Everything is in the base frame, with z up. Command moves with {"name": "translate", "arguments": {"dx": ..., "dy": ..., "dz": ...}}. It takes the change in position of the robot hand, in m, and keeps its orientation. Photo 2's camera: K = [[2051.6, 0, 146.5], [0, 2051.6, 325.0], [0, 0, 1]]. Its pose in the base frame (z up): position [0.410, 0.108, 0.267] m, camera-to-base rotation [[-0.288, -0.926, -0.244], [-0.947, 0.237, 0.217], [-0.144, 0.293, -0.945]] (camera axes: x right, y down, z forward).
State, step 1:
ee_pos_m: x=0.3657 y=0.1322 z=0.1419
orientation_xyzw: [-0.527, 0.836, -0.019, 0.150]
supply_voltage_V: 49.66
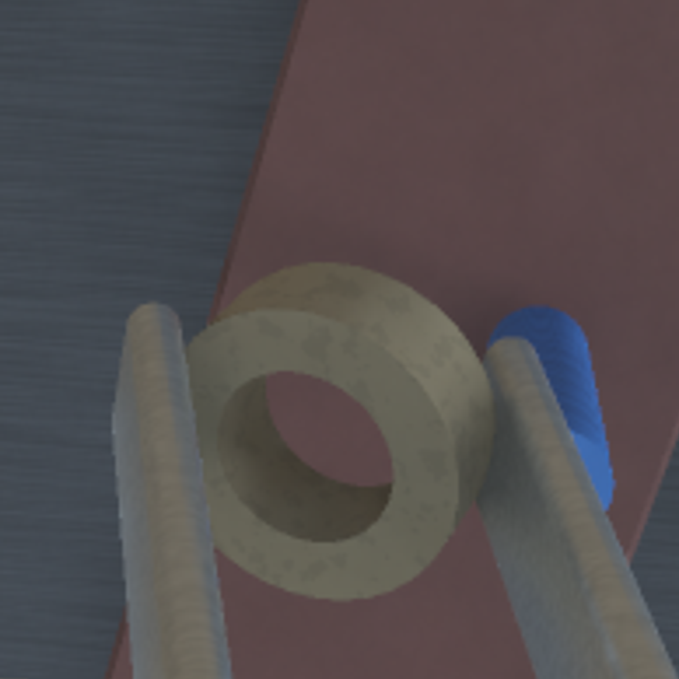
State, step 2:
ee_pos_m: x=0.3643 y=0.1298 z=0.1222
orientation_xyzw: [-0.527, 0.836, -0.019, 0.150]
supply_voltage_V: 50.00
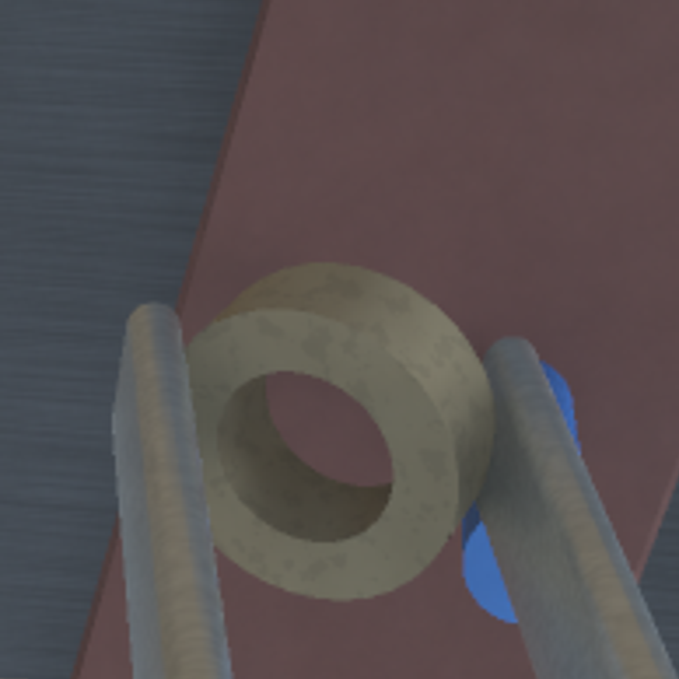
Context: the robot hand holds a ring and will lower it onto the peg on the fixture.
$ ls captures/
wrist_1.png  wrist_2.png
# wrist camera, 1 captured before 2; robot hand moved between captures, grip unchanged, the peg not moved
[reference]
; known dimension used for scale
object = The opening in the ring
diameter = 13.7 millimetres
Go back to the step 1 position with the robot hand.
{"name": "translate", "arguments": {"dx": 0.0014, "dy": 0.0024, "dz": 0.0197}}
